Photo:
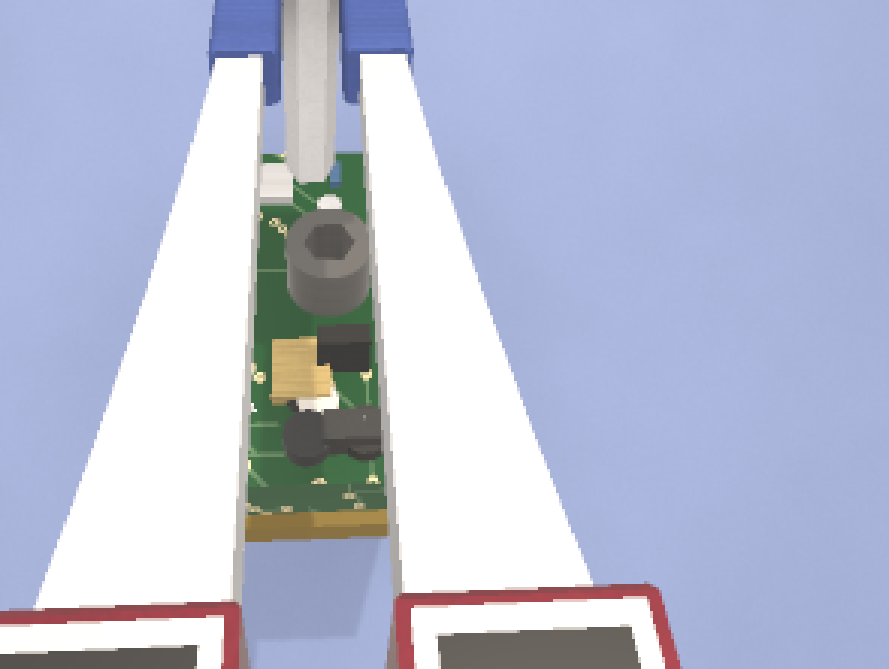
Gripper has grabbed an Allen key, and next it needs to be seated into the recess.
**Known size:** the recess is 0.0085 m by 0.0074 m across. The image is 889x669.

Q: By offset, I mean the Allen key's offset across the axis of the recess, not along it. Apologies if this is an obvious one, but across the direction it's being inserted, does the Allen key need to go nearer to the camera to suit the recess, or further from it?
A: nearer

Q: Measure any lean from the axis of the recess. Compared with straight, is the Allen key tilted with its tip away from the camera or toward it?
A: It's tilted with its tip away from the camera.

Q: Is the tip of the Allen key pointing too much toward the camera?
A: No

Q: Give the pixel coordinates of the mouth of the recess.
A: (329, 242)

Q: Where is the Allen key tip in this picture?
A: (310, 166)

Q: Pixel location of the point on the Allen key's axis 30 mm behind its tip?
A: (310, 38)

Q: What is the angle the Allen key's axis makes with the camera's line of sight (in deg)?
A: 36.4°

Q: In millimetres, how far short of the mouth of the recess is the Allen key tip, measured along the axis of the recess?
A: 11.8 mm

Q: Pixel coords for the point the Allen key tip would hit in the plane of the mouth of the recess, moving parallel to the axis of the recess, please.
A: (310, 213)
